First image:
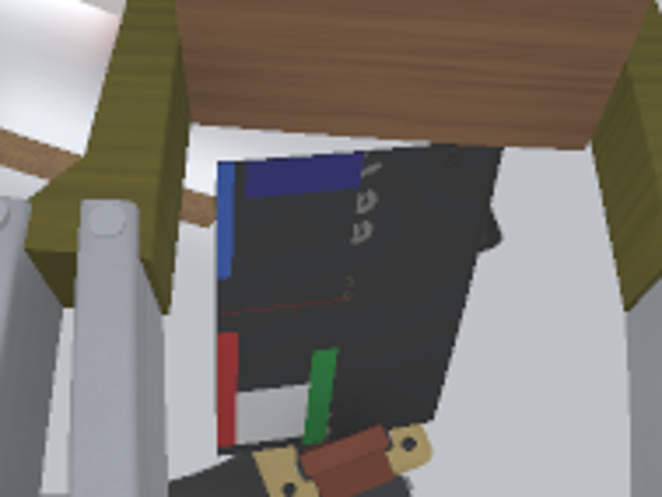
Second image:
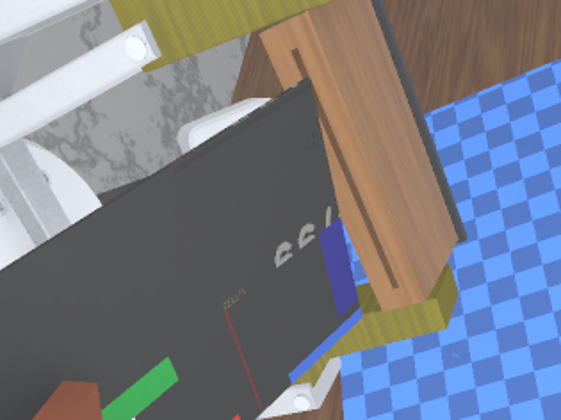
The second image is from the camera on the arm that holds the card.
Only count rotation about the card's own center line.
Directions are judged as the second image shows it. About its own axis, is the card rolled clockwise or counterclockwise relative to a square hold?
counterclockwise
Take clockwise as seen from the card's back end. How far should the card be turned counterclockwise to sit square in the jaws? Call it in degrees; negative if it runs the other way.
-14
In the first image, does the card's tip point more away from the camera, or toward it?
toward
